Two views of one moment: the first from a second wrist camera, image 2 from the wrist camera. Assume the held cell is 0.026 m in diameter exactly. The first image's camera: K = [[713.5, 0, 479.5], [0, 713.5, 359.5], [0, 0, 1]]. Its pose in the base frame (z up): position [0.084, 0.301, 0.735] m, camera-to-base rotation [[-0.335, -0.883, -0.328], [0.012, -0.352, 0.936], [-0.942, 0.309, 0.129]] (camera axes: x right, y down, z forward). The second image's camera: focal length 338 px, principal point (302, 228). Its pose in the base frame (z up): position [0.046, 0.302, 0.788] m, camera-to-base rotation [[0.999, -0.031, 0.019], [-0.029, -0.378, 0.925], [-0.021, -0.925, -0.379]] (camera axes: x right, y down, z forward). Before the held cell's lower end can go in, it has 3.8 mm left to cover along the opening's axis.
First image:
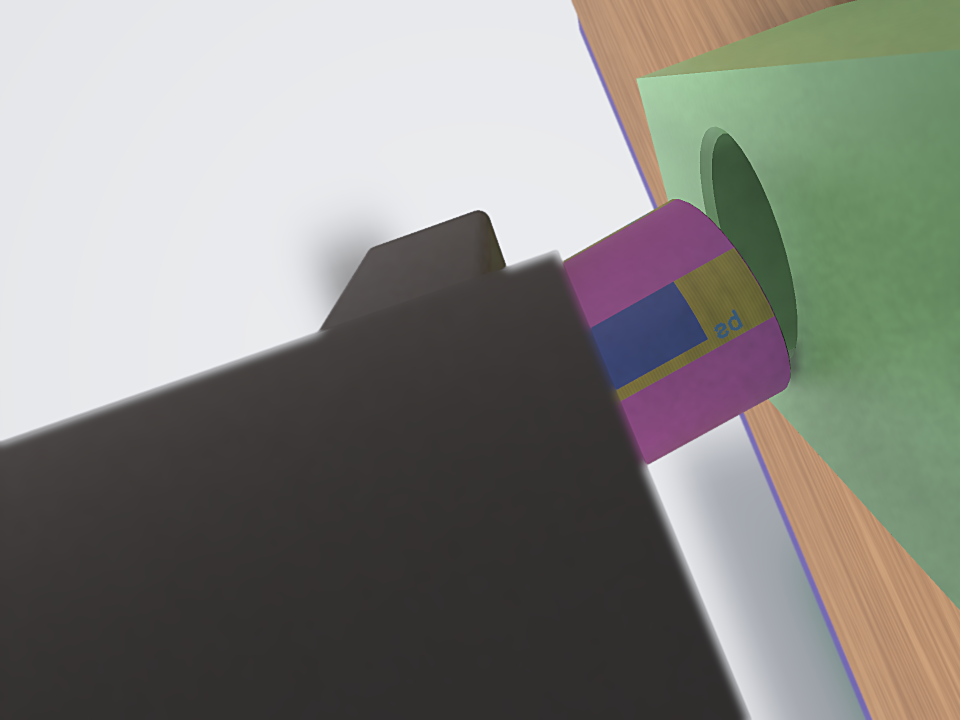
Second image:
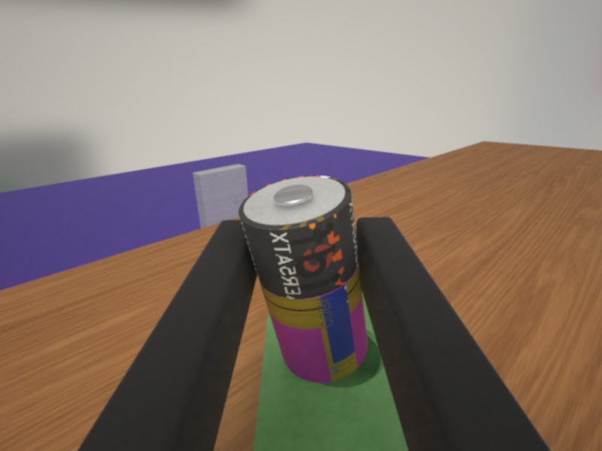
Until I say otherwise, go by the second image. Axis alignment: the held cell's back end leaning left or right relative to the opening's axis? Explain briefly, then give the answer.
Tip at (324, 344)
50 mm back along its center line: (293, 197)
If it were straight, that would be at (324, 184)
The difference has a component of 28.8 px left
At about 4.2 px/mm, that's 28.8 / 4.2 = 6.9 mm
Its back end leans asin(6.9 / 50) = 8° that way, so its tip points right
Answer: left

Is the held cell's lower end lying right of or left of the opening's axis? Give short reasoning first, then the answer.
Tip at (324, 344), opening at (337, 350)
Gap along the axis ≈ 3.8 mm
Pushed straight in, it lands at (324, 354)
Its miss has a component of 13.5 px left
Scale that way ≈ 3.24 px/mm
Offset = 13.5 / 3.24 = 4.2 mm
Answer: left

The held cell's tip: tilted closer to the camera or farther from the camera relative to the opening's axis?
farther

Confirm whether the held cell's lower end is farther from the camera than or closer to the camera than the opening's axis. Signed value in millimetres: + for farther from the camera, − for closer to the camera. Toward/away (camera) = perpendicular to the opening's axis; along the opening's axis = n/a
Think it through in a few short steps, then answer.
The second image: tip at (324, 344), opening at (337, 350)
The first image: tip at (724, 294), opening at (743, 246)
Let g be the gap along the axis, d the offset away from the second image's camera, and s the offset to the right in the second image
s ≈ -4.2 mm
In the second image it looks 1.3 mm out along the axis: 0.74 g + 0.67 d + 0.02 s = 1.3
In the first image it looks 3.6 mm out along the axis: 0.97 g + 0.23 d - 0.1 s = 3.6
Solving: g = 3.8 mm, d = -2.1 mm
Answer: -2.1
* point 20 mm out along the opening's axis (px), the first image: (581, 300)
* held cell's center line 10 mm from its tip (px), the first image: (650, 336)
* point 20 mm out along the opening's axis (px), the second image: (339, 295)
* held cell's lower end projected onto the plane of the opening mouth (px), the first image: (756, 284)

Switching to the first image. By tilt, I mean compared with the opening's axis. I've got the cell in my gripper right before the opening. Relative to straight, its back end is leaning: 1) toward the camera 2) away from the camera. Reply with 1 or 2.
1

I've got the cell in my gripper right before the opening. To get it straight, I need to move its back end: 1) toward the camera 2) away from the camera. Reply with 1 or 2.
2

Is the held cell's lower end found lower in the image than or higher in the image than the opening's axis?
lower
